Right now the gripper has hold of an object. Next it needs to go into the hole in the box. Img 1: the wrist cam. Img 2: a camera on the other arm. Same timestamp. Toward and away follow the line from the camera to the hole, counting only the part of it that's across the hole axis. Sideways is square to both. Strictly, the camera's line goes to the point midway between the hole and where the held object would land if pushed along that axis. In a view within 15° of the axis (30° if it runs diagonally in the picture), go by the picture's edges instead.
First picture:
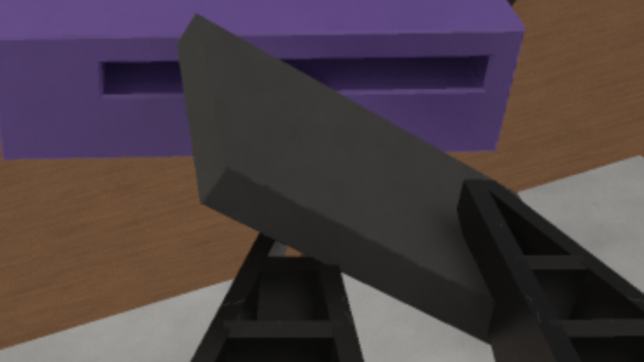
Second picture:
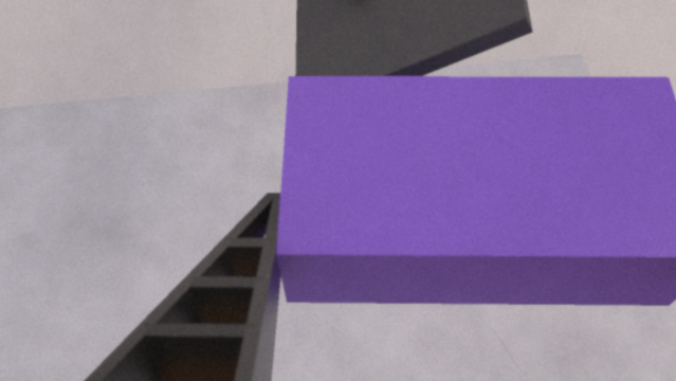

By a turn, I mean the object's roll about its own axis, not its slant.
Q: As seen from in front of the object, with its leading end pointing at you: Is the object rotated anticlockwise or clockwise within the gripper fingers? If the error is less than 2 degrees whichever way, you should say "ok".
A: anticlockwise
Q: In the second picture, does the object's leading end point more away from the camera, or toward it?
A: toward
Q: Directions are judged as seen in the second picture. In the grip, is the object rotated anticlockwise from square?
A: yes
